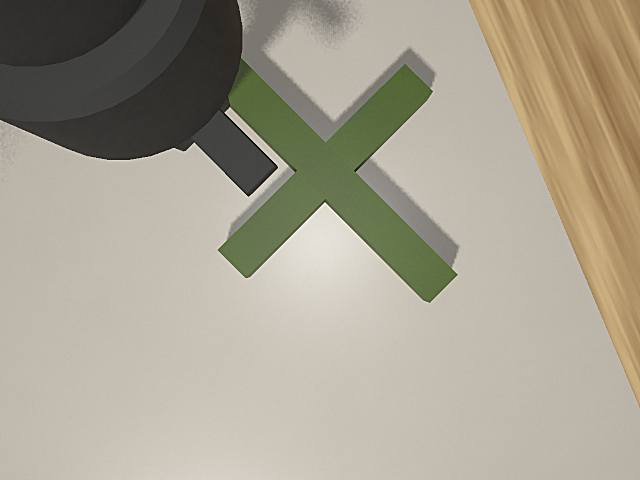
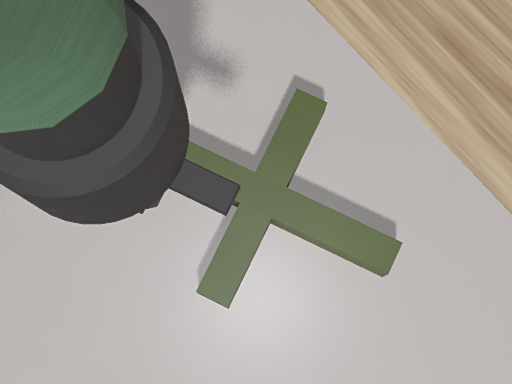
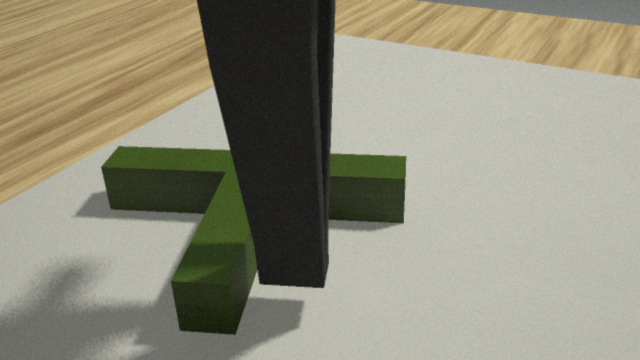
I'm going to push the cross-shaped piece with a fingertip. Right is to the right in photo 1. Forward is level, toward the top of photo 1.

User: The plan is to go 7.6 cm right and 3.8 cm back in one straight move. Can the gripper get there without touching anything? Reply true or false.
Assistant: false
